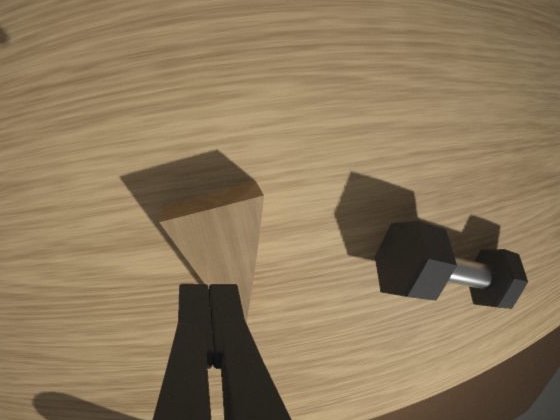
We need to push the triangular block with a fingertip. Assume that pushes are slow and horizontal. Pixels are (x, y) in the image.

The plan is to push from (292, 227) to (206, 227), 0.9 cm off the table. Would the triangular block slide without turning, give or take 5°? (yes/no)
no
